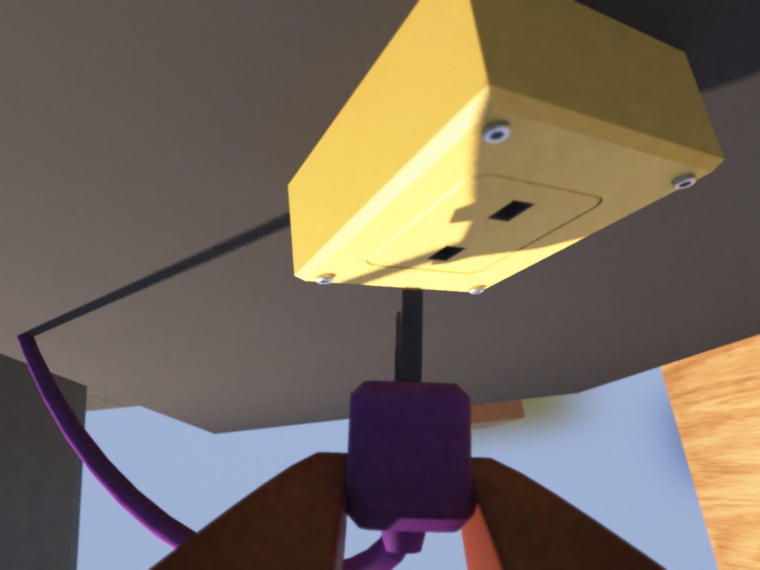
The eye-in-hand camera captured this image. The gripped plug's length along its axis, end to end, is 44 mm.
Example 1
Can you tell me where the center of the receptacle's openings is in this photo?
(476,234)

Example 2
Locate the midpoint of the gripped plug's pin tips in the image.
(407,303)

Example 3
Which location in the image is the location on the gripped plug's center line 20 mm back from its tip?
(406,395)

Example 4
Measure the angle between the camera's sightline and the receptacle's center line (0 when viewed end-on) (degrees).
68 deg

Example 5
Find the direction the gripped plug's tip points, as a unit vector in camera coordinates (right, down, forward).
[0.03, -0.96, 0.26]

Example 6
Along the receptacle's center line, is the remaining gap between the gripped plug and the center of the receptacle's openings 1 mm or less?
no

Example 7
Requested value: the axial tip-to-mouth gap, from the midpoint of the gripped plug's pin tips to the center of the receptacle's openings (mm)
11.6 mm

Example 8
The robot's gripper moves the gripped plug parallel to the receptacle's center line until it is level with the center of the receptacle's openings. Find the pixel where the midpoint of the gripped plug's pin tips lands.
(401,254)

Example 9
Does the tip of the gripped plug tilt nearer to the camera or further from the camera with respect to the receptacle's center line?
nearer

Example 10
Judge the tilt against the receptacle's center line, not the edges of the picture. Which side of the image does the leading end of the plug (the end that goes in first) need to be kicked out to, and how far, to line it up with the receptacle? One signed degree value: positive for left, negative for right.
9°

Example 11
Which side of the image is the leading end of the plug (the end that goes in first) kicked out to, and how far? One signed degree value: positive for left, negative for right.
-9°

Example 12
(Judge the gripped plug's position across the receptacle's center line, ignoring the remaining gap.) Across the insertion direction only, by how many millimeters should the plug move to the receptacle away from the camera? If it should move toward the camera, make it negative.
-4.2 mm

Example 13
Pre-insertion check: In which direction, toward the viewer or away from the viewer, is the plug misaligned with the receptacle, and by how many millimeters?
Away from the viewer, 4.2 mm

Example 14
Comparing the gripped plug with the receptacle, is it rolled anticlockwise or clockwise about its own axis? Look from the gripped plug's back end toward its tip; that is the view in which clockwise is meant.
anticlockwise

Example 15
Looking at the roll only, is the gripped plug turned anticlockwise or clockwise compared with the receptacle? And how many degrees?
anticlockwise, 28 deg

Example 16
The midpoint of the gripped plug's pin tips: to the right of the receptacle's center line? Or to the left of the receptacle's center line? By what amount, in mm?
left, 17.0 mm

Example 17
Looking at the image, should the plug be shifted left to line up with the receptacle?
No
